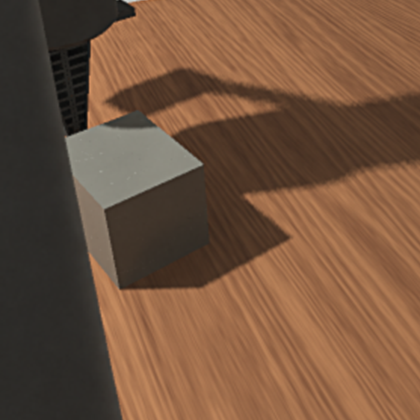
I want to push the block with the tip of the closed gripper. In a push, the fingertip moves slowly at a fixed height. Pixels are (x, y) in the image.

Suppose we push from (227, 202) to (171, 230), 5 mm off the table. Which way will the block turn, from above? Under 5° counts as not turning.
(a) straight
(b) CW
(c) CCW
b
